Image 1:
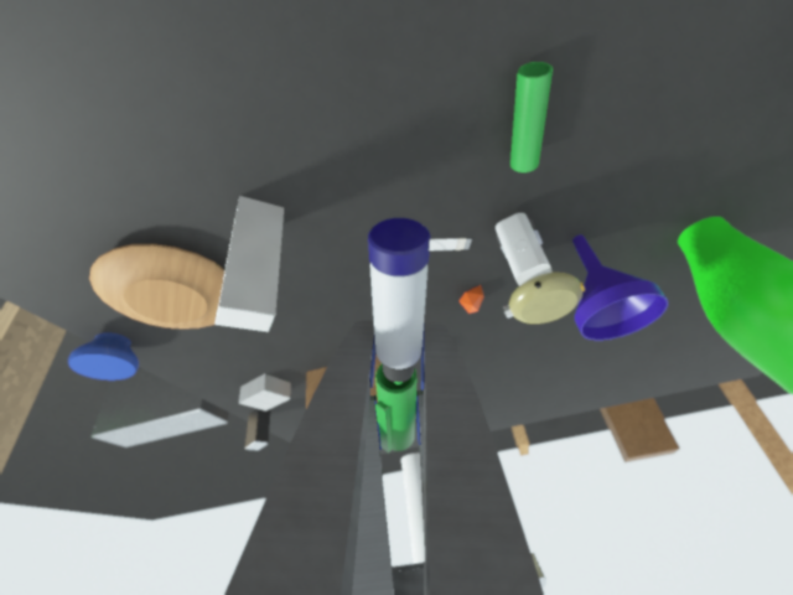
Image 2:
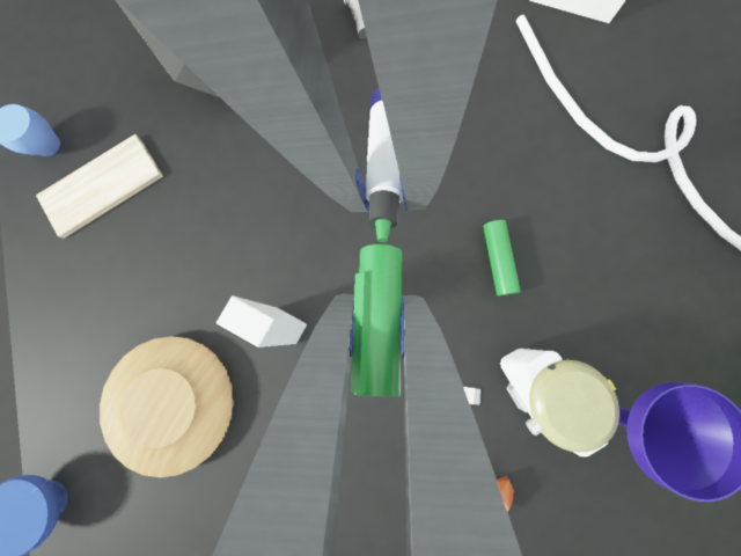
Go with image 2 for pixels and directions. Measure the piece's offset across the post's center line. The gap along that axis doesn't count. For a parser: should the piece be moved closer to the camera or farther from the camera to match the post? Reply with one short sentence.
It should be moved closer to the camera.
